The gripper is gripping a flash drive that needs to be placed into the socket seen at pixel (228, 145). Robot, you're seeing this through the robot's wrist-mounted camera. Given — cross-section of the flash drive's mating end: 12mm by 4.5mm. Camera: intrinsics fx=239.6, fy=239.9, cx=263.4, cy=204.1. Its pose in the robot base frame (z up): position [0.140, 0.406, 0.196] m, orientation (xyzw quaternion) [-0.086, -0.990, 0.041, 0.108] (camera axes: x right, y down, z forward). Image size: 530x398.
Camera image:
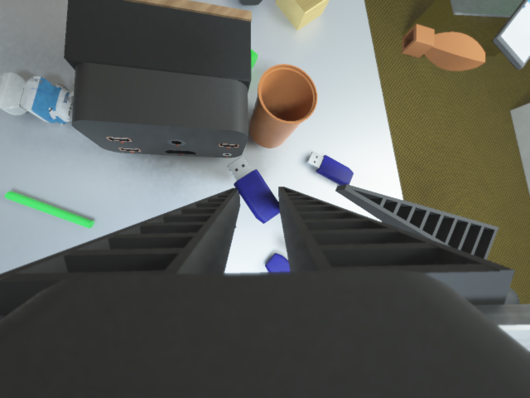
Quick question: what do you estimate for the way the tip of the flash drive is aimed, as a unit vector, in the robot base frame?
[0.41, -0.91, 0.01]
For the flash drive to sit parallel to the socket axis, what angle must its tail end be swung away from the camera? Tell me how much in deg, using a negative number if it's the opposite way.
-4
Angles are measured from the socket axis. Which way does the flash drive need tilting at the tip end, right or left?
Right
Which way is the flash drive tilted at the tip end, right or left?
Left
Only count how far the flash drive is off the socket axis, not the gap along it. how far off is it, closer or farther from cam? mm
closer, 12.6 mm
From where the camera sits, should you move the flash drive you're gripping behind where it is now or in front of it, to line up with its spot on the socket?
Behind
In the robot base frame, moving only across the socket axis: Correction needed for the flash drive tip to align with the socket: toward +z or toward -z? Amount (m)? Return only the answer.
-z, 0.0129 m
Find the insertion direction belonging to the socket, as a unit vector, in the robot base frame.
[-0.17, -0.99, 0.00]
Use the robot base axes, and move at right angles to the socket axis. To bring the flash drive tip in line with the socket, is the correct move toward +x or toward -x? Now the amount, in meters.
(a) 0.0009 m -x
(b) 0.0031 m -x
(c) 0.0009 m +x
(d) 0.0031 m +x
d
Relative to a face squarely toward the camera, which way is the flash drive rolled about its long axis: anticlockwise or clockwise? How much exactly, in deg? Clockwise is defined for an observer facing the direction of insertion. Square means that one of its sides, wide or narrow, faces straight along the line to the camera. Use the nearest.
Clockwise, 12 degrees
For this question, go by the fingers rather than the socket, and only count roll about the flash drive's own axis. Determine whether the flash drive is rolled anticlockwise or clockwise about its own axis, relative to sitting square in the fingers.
Clockwise
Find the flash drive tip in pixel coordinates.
x=234, y=161
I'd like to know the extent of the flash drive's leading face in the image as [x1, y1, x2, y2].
[227, 155, 242, 166]
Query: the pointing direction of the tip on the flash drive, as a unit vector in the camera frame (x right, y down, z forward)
[-0.55, -0.83, -0.04]
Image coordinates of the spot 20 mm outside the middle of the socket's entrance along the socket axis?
x=228, y=172
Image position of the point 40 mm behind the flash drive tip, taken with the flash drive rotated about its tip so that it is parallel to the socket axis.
x=235, y=221
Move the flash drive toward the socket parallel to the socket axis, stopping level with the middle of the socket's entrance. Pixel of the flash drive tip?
x=234, y=139
